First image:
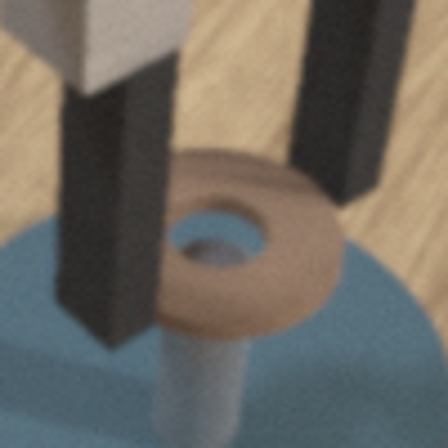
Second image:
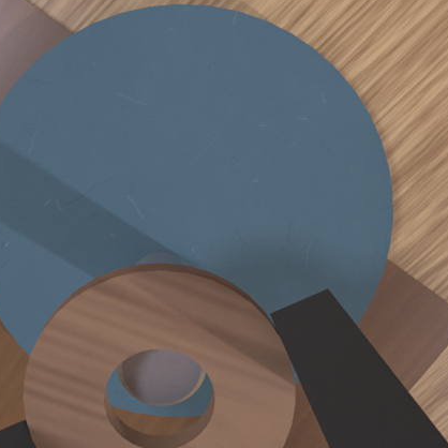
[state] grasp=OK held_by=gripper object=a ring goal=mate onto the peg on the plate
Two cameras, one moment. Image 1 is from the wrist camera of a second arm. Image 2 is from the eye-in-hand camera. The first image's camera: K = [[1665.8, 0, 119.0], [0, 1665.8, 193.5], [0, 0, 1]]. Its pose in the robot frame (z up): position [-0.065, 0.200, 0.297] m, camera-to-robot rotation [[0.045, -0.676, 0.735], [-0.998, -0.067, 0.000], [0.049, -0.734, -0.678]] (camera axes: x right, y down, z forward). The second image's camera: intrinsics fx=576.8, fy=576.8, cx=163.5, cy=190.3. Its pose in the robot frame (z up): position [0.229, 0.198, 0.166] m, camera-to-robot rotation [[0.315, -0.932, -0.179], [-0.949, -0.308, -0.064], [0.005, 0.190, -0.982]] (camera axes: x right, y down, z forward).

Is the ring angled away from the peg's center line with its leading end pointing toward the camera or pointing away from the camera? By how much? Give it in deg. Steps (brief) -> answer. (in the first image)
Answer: Leading end at (215, 247)
10 mm back along its center line: (220, 211)
If it were straight, that would be at (220, 211)
The difference has a component of 0.1 px toward the camera
At about 3.48 px/mm, that's 0.1 / 3.48 = 0.0 mm
Its rear end leans asin(0.0 / 10) = 0° that way
So: 0 degrees
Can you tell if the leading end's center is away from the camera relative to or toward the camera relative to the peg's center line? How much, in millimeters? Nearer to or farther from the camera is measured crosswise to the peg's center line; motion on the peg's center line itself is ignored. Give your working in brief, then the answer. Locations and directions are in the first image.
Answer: The first image: leading end at (215, 247), peg at (213, 266)
The second image: leading end at (159, 387), peg at (161, 367)
Let g be the gap along the axis, d the offset away from the first image's camera, and s the offset to the right in the first image
s ≈ -0.1 mm
In the first image it looks 3.9 mm out along the axis: 0.71 g + 0.71 d = 3.9
In the second image it looks 3.7 mm out along the axis: 0.47 g - 0.81 d + 0.35 s = 3.7
Solving: g = 6.4 mm, d = -0.9 mm
So: Toward, 0.9 mm
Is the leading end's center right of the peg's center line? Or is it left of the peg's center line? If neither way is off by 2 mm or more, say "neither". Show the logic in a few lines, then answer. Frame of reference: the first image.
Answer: Leading end at (215, 247), peg at (213, 266)
Gap along the axis ≈ 6.4 mm
Pushed straight on, it lands at (212, 269)
Its miss has a component of 0.4 px left
Scale that way ≈ 4.94 px/mm
Offset = 0.4 / 4.94 = 0.1 mm
So: neither
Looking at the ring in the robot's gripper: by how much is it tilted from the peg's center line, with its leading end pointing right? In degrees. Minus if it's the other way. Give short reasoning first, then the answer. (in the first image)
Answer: Leading end at (215, 247)
10 mm back along its center line: (220, 211)
If it were straight, that would be at (220, 211)
The difference has a component of 0.2 px left
At about 5.11 px/mm, that's 0.2 / 5.11 = 0.0 mm
Its rear end leans asin(0.0 / 10) = 0° that way
So: 0
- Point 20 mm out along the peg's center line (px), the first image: (222, 194)
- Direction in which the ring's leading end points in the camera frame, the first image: [-0.05, 0.73, 0.68]
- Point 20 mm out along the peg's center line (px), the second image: (161, 425)
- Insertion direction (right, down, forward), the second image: [0.00, -0.19, 0.98]
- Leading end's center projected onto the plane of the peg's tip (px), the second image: (159, 371)
